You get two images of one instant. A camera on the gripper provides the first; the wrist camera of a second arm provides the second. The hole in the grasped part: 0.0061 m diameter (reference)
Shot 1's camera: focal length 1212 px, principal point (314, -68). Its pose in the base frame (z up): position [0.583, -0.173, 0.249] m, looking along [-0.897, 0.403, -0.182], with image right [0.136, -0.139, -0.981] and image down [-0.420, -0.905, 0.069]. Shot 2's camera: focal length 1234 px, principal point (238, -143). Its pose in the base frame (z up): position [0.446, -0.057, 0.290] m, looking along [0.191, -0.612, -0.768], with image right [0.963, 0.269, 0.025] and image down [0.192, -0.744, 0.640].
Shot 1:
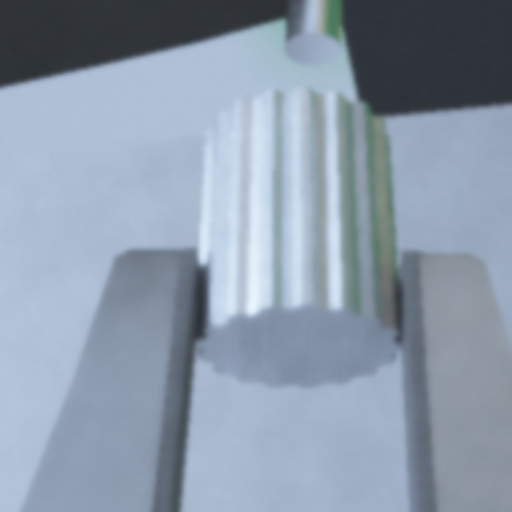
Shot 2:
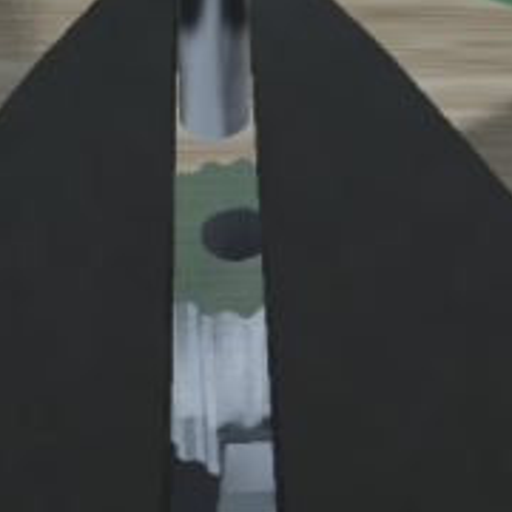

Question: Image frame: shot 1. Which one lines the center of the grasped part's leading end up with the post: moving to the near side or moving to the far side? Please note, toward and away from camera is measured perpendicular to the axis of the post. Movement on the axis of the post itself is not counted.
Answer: Far side
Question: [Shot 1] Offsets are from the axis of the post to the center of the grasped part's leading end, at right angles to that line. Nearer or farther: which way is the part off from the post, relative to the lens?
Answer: Nearer
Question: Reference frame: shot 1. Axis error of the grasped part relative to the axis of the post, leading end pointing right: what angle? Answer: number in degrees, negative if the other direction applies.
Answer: -2.0
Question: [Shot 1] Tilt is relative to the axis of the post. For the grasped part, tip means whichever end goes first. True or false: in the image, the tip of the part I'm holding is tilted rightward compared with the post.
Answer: False
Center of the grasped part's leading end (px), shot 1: (297, 139)
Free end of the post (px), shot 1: (312, 49)
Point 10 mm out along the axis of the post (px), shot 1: (310, 134)
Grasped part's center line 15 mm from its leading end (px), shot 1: (298, 289)
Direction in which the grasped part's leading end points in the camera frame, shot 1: [-0.01, -0.75, 0.66]
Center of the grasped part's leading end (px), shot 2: (236, 232)
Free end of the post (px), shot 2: (214, 115)
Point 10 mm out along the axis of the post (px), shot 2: (216, 207)
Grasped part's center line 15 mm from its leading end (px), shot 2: (239, 349)
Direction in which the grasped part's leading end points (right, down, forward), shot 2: [-0.02, -0.86, -0.51]
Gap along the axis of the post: 11.6 mm
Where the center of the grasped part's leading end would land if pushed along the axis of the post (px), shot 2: (234, 125)
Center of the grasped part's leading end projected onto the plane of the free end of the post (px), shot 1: (301, 39)
